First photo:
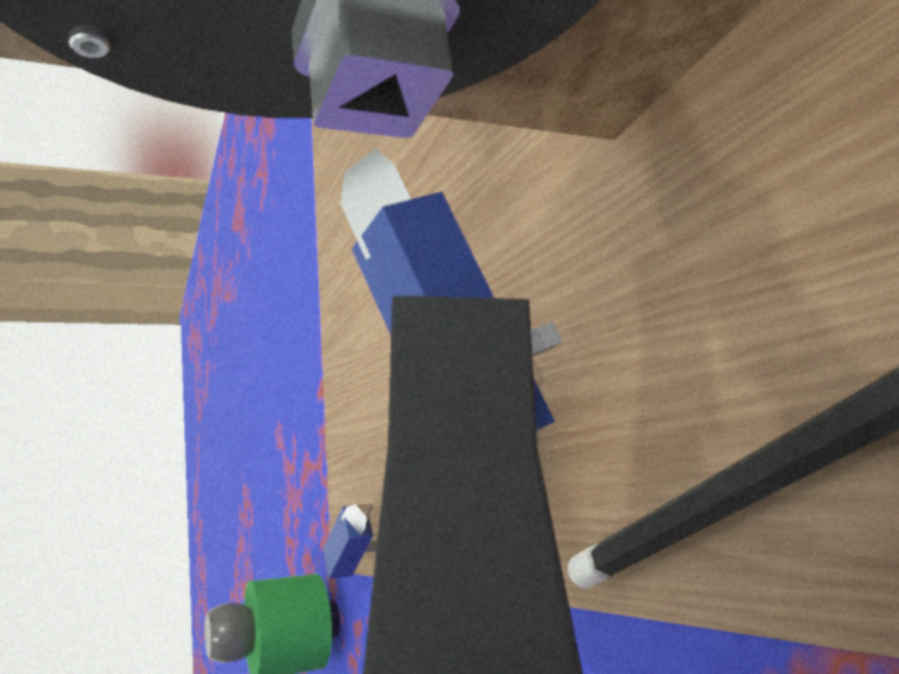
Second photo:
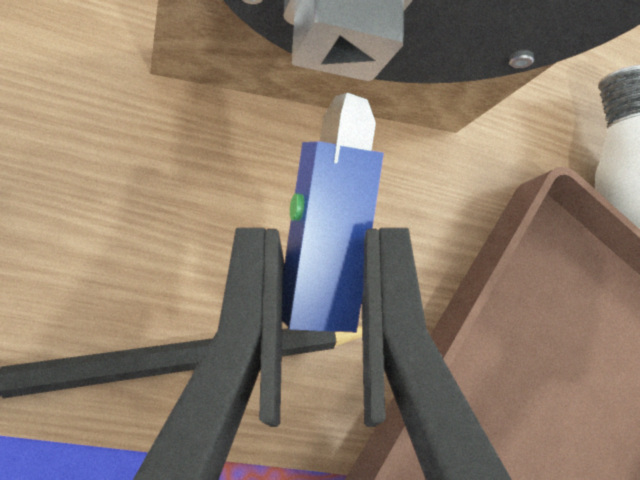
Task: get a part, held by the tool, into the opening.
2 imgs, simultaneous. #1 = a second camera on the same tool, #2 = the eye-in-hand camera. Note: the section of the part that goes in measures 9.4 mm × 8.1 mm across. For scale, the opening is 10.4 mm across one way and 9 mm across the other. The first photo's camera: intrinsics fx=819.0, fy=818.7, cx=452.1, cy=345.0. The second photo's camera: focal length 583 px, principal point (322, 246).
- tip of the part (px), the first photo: (367, 161)
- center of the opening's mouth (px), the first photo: (381, 100)
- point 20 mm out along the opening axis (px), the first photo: (395, 237)
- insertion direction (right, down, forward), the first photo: [-0.12, -0.95, 0.29]
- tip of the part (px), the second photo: (349, 96)
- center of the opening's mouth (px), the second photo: (345, 54)
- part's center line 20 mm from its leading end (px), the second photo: (332, 212)
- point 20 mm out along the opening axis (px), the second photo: (341, 159)
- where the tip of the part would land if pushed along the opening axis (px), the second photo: (351, 46)
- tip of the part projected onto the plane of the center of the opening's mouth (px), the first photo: (361, 97)

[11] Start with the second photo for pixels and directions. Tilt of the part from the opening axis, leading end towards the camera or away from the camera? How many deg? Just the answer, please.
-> 19° towards

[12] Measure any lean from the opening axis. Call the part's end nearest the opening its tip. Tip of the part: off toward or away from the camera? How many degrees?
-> Toward, 19°

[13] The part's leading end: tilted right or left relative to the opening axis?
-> right

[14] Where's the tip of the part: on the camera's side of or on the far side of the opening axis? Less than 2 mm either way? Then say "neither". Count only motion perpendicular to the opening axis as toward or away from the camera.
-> camera's side

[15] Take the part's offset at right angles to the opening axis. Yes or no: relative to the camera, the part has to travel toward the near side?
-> No

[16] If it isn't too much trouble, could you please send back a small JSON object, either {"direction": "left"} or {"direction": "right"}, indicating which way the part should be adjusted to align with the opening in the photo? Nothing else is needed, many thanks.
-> {"direction": "left"}

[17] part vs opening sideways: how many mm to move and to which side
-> 1.0 mm, left
